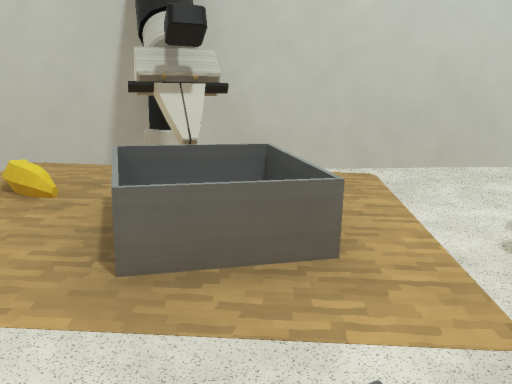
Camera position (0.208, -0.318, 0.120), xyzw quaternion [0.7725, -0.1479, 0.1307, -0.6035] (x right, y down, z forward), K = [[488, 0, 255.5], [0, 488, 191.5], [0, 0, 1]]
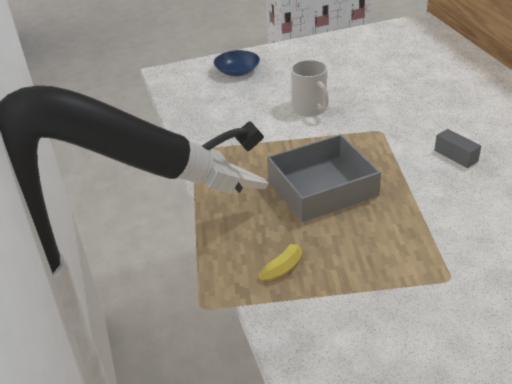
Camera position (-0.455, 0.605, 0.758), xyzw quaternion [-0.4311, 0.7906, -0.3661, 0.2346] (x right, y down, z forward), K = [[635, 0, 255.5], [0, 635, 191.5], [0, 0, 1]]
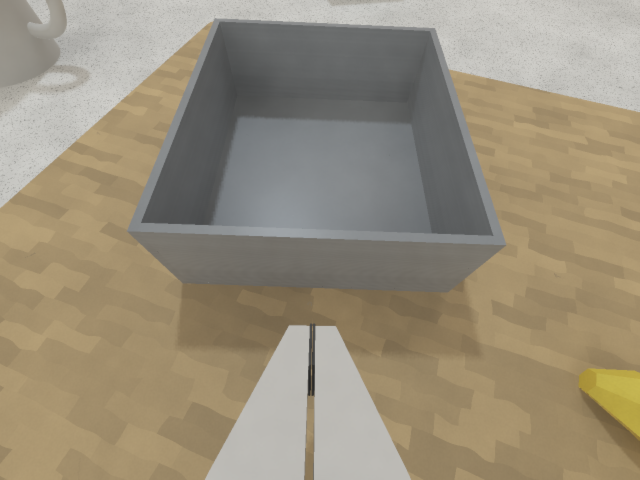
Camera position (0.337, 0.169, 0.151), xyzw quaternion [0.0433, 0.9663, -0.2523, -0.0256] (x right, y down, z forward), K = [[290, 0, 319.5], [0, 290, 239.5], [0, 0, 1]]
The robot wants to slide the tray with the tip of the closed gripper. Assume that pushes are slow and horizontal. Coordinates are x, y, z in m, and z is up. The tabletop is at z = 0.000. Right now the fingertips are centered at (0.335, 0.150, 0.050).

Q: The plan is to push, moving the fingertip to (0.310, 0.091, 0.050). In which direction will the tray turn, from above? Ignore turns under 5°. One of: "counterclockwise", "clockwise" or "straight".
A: counterclockwise

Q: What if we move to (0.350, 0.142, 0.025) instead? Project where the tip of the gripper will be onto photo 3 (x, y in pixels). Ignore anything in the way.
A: (274, 333)

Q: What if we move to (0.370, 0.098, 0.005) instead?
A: (240, 262)

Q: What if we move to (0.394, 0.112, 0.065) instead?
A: (128, 229)

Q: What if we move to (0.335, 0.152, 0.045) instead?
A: (312, 346)

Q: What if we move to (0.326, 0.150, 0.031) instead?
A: (335, 345)

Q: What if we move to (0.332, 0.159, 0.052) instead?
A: (324, 365)

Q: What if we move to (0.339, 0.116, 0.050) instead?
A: (295, 247)
